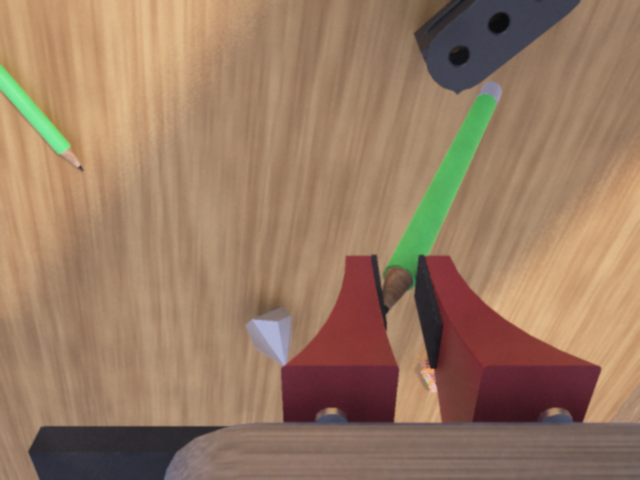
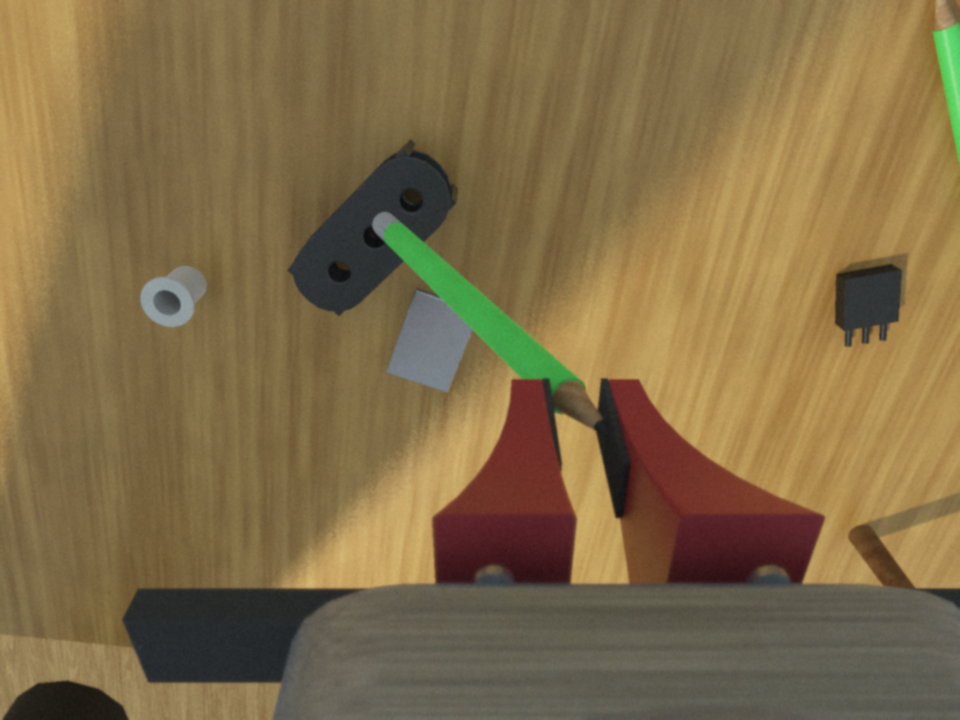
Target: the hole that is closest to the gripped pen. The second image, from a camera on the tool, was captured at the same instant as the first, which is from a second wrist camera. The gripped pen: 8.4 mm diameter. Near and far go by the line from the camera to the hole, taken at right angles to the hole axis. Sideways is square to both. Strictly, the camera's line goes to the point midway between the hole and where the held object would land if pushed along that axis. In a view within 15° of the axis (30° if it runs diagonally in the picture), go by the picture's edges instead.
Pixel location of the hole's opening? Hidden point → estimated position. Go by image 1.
(459, 56)

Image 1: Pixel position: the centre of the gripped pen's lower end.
(491, 90)

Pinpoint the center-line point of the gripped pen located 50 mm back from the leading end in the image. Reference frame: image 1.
(466, 141)

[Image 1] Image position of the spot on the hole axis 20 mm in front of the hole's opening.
(468, 73)

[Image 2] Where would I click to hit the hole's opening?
(411, 201)

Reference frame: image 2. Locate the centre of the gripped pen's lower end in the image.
(383, 223)

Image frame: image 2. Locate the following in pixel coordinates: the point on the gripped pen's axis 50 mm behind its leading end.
(431, 268)

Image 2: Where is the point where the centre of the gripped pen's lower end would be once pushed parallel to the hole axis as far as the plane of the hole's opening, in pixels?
(394, 198)

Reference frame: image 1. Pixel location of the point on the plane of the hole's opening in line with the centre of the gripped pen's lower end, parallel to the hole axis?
(473, 58)

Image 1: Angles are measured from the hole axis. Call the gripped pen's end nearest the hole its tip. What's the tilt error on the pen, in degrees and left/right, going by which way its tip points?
18° right

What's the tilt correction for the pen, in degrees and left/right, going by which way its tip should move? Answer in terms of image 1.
18° left

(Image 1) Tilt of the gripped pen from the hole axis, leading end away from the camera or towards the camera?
away

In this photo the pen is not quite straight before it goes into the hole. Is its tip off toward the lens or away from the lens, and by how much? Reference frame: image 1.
Away from the lens, 15°

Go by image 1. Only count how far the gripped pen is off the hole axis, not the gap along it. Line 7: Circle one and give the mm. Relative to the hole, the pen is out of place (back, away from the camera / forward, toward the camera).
Back, away from the camera, 5 mm

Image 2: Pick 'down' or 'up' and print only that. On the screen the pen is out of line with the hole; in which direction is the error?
up

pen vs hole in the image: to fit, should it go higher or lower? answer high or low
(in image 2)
low
